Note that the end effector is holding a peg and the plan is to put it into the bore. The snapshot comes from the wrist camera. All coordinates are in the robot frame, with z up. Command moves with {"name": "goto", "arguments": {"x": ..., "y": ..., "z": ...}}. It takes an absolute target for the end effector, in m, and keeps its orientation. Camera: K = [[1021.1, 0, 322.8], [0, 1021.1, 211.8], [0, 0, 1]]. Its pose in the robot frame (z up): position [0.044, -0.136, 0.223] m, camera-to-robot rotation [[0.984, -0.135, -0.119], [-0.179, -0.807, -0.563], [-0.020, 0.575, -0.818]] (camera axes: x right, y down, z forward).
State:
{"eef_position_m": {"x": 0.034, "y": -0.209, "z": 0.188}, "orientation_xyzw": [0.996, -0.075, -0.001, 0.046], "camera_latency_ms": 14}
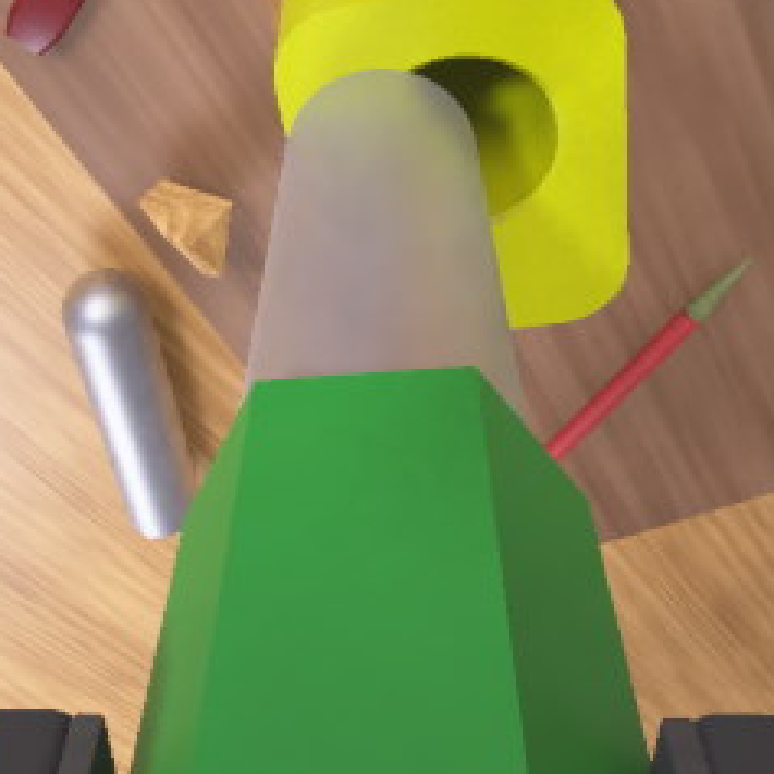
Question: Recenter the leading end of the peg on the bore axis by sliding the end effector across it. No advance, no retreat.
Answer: {"name": "goto", "arguments": {"x": 0.046, "y": -0.210, "z": 0.188}}
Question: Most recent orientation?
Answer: [0.996, -0.075, -0.001, 0.046]
